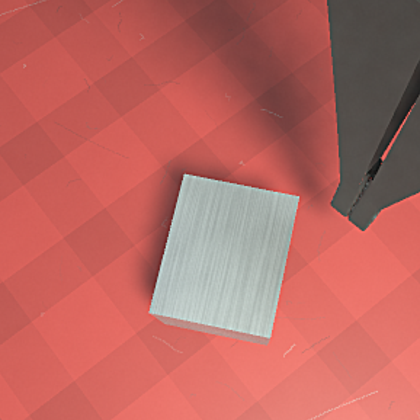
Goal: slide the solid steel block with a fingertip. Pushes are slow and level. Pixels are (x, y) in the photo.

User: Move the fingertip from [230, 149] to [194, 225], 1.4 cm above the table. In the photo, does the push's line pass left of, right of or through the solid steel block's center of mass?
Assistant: Left of it

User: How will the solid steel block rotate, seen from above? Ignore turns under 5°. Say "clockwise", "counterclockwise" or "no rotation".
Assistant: counterclockwise
